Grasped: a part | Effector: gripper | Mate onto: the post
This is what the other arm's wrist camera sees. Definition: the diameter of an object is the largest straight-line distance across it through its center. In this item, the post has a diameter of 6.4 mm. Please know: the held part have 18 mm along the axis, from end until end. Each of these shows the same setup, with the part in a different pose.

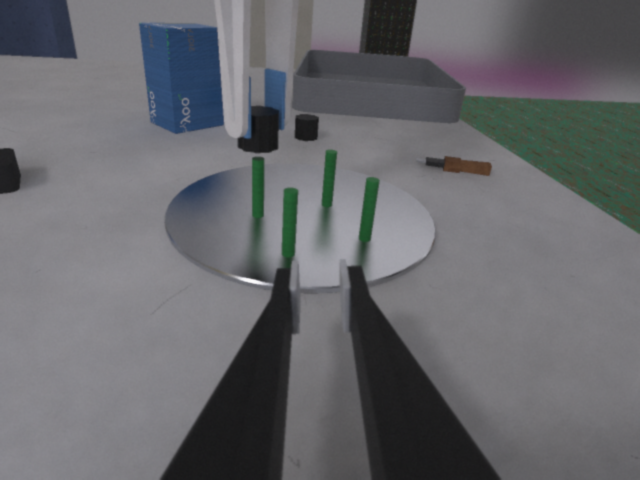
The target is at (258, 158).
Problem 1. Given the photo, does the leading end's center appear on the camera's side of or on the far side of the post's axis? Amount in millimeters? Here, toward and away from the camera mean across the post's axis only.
0.0 mm

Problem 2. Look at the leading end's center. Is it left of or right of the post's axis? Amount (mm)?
0.0 mm

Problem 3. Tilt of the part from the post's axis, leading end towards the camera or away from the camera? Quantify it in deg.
0°

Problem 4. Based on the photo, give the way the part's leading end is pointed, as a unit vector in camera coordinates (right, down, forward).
[-0.06, 0.87, 0.49]

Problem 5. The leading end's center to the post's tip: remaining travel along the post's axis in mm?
6.1 mm

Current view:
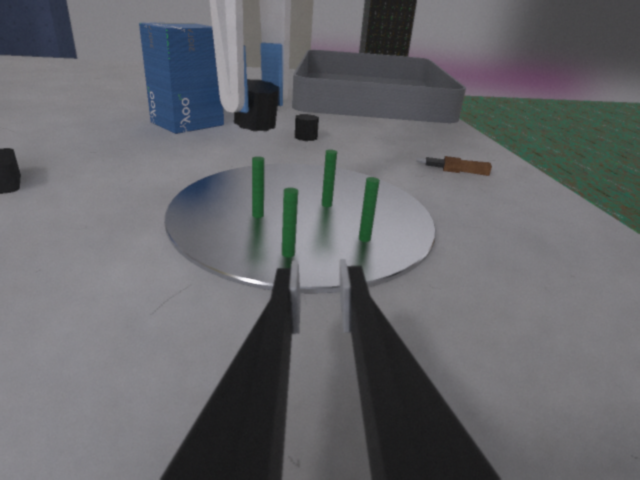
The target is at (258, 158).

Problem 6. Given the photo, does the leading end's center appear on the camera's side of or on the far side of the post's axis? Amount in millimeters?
1.4 mm to the camera's side

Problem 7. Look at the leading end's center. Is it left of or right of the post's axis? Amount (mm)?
1.6 mm left

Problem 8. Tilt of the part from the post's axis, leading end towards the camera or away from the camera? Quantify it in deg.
6° away

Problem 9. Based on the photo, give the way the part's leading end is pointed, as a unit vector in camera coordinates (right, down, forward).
[-0.15, 0.81, 0.57]

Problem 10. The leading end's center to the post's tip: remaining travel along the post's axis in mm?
18.2 mm

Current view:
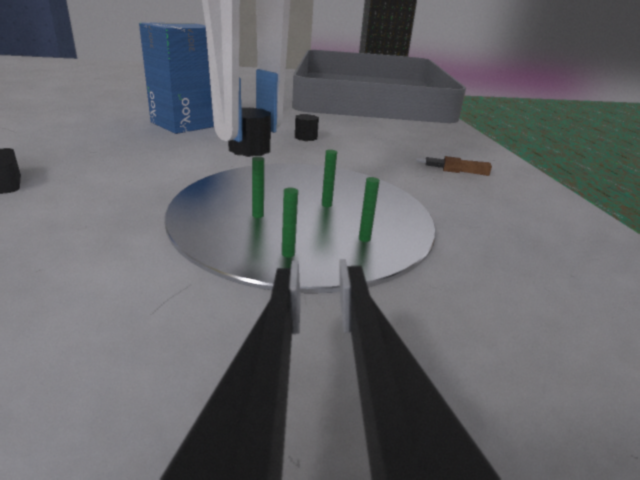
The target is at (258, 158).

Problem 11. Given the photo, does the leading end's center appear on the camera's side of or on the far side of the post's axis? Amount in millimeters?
6.6 mm to the camera's side

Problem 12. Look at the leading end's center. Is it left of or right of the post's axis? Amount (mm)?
4.1 mm left

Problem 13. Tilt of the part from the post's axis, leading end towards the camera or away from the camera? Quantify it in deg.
0°

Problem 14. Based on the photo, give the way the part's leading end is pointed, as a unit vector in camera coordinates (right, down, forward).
[-0.06, 0.87, 0.49]

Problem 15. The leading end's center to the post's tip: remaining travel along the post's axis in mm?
6.7 mm

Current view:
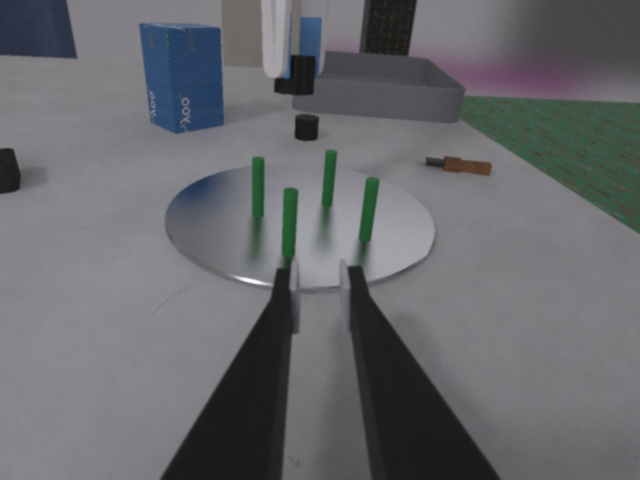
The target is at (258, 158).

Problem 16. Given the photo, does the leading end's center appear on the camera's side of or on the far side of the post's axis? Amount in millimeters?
16.6 mm to the far side

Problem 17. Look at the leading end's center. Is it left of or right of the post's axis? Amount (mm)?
17.1 mm right

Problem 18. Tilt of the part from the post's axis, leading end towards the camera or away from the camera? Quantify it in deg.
5° towards

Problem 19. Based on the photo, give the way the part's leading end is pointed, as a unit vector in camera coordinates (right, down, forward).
[-0.06, 0.91, 0.41]

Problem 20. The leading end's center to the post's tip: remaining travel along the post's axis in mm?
29.5 mm

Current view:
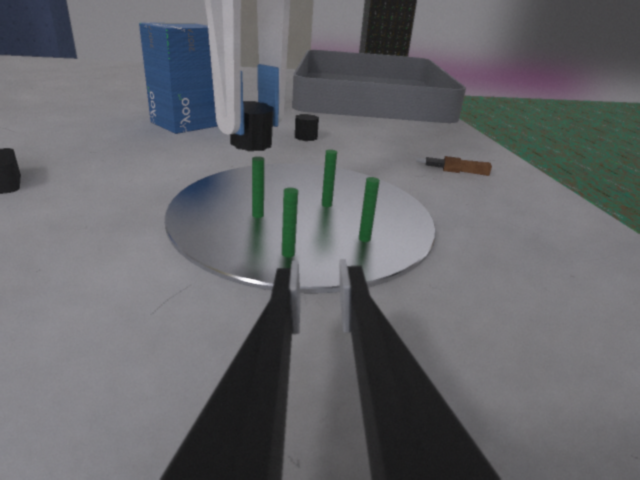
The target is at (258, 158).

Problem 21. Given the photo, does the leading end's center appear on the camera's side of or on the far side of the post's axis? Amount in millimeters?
2.8 mm to the camera's side

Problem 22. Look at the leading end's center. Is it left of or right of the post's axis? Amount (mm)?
3.4 mm left

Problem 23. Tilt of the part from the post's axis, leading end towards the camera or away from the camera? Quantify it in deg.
4° away

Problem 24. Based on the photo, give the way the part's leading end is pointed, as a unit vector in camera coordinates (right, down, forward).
[-0.10, 0.84, 0.54]

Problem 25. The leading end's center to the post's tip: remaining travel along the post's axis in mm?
8.6 mm

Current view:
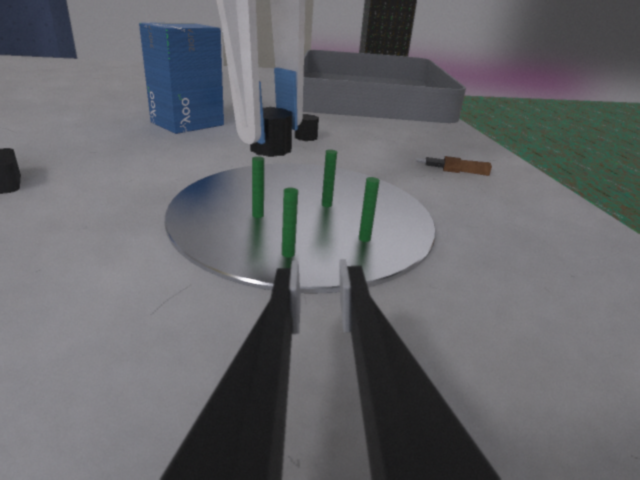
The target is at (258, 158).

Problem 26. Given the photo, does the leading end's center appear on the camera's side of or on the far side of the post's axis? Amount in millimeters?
6.1 mm to the camera's side

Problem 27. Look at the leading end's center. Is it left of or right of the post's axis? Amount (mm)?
6.3 mm right

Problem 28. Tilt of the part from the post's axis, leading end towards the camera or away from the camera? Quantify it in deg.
2° away

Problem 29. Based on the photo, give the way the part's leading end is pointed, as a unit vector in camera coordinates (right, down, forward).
[-0.05, 0.85, 0.52]

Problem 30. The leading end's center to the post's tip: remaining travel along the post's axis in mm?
7.1 mm

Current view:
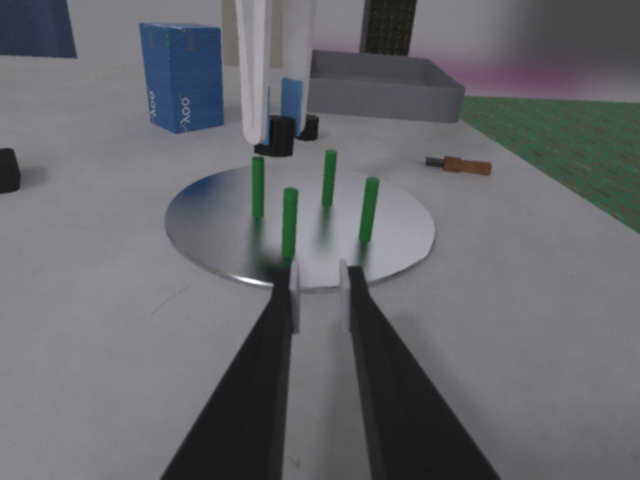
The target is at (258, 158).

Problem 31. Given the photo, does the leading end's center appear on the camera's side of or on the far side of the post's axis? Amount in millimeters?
4.8 mm to the far side

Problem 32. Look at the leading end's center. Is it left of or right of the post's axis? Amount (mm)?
7.7 mm right

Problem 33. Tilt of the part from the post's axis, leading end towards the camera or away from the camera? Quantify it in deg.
7° towards

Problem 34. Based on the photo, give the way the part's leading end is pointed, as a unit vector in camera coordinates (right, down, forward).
[-0.09, 0.92, 0.38]

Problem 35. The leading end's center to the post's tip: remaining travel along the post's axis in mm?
1.4 mm
